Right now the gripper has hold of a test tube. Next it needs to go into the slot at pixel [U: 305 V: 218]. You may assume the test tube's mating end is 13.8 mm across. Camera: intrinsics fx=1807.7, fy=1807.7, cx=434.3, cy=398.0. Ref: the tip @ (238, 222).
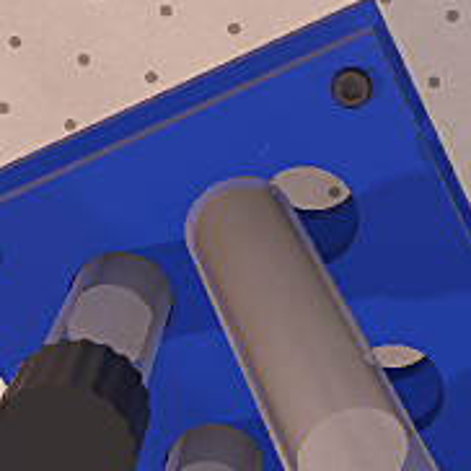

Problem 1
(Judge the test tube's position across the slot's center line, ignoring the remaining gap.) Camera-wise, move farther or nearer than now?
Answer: Farther
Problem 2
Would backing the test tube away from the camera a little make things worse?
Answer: No
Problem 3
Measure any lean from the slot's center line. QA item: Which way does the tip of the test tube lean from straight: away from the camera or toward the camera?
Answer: The tip leans 8° toward the camera.
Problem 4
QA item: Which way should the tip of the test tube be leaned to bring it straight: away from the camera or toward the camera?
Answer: The tip should be leaned 8° away from the camera.
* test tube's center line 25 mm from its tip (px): (288, 326)
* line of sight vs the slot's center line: 17 degrees
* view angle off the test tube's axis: 31 degrees
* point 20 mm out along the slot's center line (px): (299, 264)
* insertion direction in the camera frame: [-0.03, -0.39, 0.92]
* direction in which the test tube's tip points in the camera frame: [-0.31, -0.54, 0.78]
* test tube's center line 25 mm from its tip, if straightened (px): (221, 289)
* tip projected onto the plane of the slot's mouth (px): (251, 168)
